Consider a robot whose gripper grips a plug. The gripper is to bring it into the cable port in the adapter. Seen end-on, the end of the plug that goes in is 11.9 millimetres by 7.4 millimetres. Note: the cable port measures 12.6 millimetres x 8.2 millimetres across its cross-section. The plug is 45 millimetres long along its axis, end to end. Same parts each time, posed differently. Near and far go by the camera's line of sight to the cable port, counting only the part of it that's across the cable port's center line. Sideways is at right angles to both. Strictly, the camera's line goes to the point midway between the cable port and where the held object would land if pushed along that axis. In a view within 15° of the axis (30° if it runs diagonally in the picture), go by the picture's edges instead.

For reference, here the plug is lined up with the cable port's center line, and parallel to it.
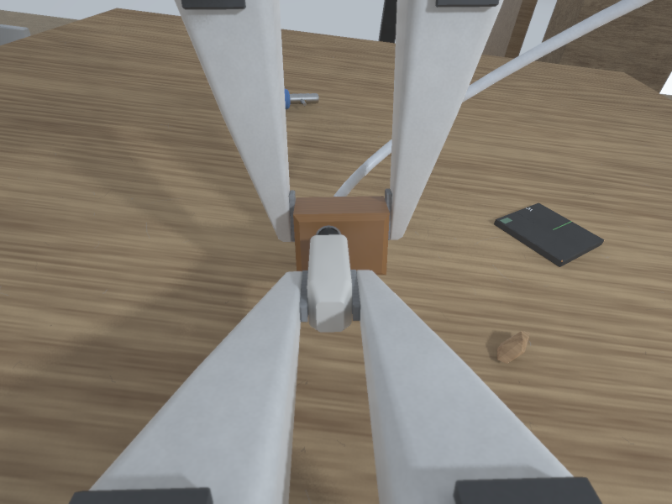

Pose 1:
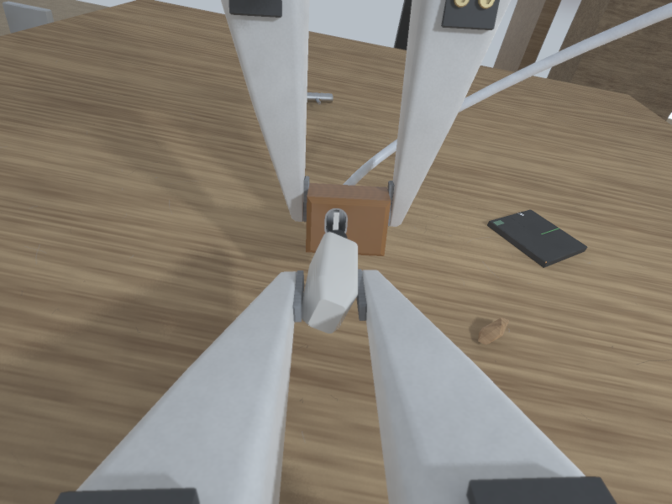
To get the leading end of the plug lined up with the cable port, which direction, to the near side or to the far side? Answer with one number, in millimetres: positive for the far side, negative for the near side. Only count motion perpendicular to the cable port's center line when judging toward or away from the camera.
+2
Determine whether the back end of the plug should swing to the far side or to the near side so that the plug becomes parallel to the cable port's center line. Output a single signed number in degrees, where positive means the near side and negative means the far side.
-0.1
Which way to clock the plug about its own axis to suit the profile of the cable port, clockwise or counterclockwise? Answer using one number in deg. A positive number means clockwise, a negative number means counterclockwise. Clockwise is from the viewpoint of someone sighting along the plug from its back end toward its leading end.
-20.9
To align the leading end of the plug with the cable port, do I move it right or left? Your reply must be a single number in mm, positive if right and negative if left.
0
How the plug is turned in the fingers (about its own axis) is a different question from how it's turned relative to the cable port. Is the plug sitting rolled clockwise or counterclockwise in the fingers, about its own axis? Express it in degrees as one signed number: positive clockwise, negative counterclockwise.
+24.5
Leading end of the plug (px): (334, 243)

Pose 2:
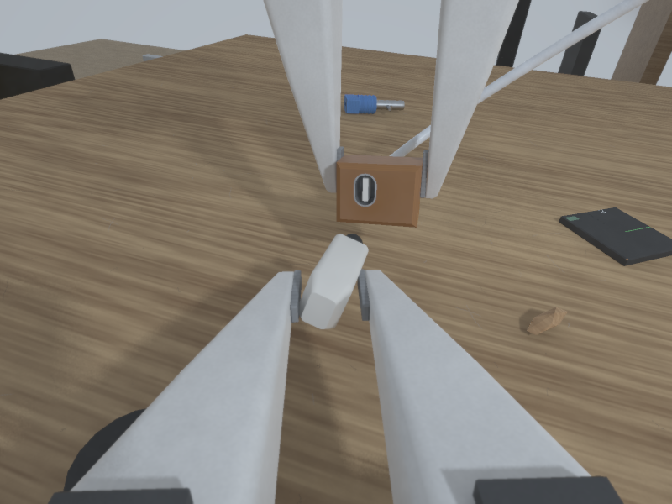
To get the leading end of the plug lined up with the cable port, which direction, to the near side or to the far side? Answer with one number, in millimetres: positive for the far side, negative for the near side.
-13
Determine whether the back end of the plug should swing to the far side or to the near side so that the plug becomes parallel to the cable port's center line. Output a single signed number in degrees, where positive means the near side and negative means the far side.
0.0
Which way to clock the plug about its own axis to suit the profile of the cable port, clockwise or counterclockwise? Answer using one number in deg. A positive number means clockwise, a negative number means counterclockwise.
-21.4
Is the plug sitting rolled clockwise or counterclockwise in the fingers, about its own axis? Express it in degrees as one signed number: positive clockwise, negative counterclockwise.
+21.9
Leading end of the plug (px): (350, 248)
